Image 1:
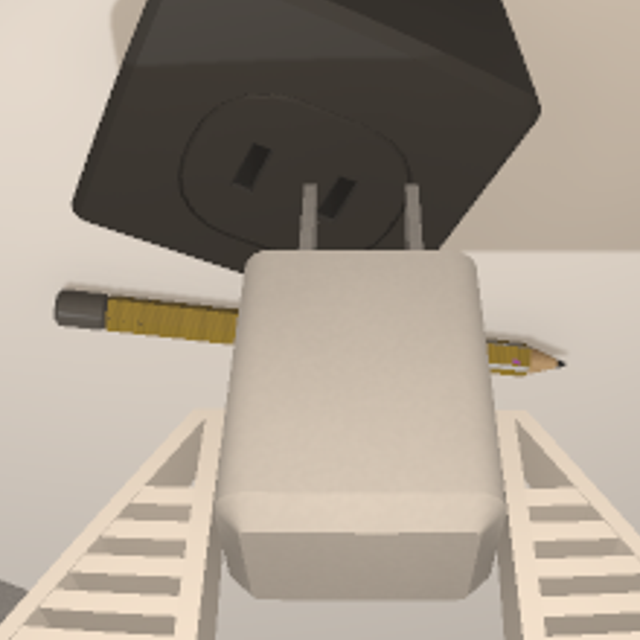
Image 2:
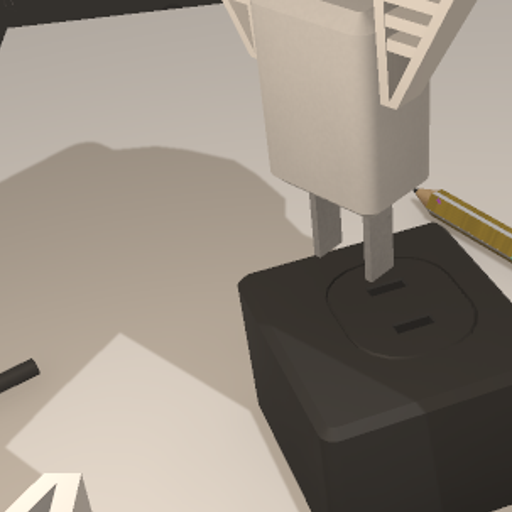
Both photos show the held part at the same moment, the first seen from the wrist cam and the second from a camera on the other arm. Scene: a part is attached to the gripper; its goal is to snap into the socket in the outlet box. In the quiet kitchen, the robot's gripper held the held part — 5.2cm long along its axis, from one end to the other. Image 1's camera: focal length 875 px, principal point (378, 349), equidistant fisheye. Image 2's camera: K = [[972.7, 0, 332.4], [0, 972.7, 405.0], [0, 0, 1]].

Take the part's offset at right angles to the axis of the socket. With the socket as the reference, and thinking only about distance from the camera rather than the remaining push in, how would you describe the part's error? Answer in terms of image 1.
Closer to the camera than the target
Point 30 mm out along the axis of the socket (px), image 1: (288, 348)
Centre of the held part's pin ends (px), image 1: (361, 202)
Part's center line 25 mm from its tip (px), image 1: (360, 346)
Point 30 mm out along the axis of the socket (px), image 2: (394, 162)
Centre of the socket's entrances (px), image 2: (400, 304)
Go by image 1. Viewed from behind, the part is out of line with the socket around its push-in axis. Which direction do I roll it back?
Clockwise
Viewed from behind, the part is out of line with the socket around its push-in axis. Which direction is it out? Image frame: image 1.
Counterclockwise
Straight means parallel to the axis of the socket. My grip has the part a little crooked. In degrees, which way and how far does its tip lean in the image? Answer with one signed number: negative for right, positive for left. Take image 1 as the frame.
-2°
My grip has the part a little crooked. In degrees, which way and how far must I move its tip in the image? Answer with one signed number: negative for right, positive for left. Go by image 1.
2°
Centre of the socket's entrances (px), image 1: (294, 184)
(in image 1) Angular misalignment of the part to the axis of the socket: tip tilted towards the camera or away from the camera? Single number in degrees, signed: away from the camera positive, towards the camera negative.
1
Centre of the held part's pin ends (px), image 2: (353, 261)
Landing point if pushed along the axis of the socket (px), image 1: (359, 167)
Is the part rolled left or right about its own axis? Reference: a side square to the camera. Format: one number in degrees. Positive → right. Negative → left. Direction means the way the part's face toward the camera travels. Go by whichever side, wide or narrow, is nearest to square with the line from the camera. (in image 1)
0
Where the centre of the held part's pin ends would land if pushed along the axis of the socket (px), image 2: (356, 294)
